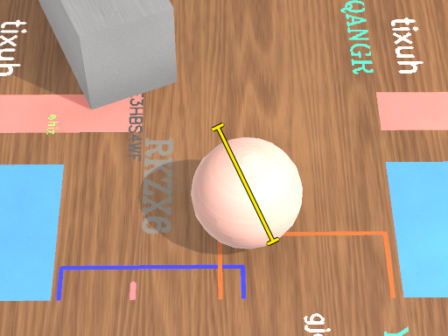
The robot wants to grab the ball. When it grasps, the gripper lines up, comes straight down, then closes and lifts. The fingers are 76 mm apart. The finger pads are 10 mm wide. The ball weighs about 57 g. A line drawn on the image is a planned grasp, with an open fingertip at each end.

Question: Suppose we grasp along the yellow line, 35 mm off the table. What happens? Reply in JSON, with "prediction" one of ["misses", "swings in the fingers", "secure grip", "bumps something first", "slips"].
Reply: {"prediction": "secure grip"}
